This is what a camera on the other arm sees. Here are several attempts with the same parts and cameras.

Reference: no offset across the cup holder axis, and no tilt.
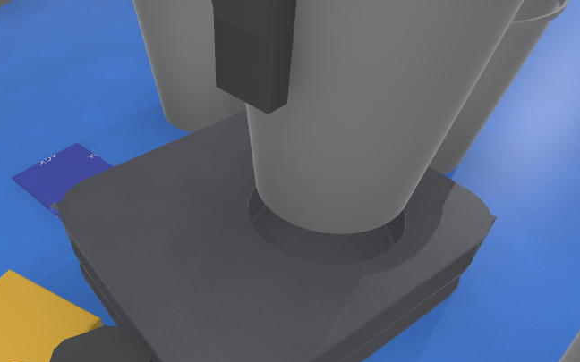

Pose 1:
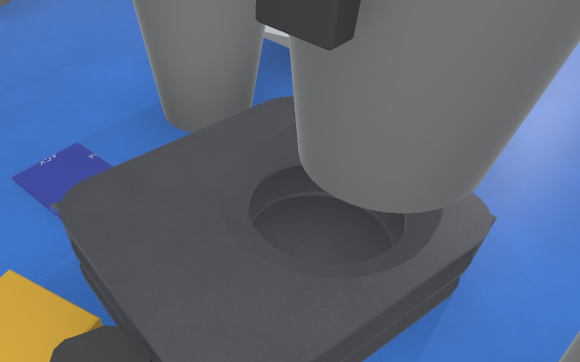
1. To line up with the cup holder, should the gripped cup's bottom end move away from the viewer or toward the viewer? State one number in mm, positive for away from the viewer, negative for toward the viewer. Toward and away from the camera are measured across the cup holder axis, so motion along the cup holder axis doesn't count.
7.9
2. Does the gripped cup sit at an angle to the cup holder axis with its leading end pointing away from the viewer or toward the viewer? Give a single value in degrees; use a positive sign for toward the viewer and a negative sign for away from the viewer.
-2.9
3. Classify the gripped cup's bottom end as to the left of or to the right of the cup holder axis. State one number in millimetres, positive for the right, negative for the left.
13.2
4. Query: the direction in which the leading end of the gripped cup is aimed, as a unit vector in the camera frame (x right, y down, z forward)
[0.09, 0.62, 0.78]

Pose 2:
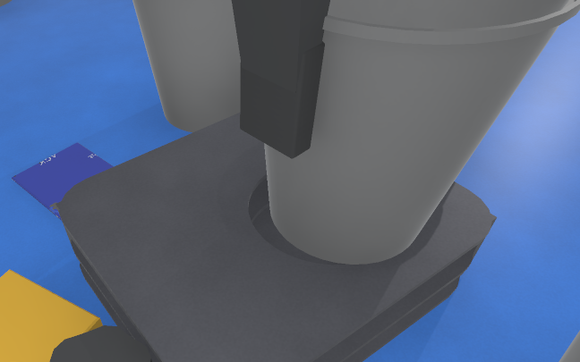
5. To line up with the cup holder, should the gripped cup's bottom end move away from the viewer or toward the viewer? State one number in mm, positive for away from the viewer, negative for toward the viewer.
2.6
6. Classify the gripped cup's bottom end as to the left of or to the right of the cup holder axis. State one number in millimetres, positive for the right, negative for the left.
5.5
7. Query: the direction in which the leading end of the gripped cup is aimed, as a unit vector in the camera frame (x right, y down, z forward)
[0.03, 0.65, 0.76]
